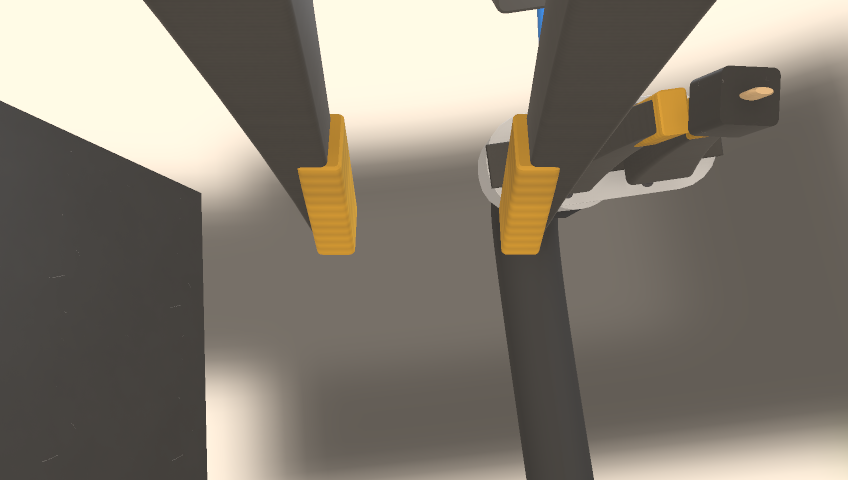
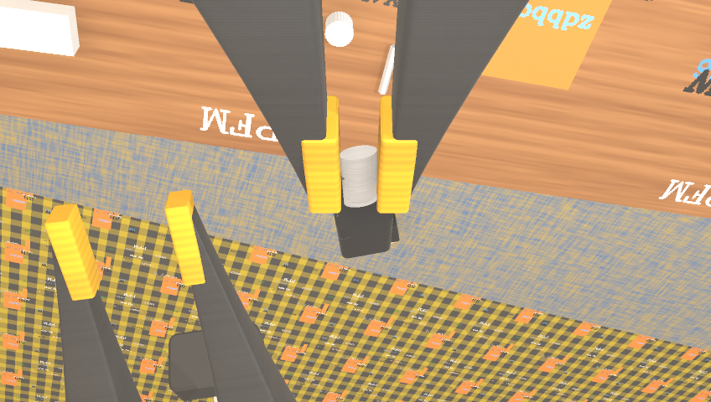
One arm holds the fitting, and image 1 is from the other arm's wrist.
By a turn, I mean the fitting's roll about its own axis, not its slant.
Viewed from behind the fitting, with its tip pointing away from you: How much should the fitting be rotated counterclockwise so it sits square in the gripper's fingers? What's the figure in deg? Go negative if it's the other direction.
-10
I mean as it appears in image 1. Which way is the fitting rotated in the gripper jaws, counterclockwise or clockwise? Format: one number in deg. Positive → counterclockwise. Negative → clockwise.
-10
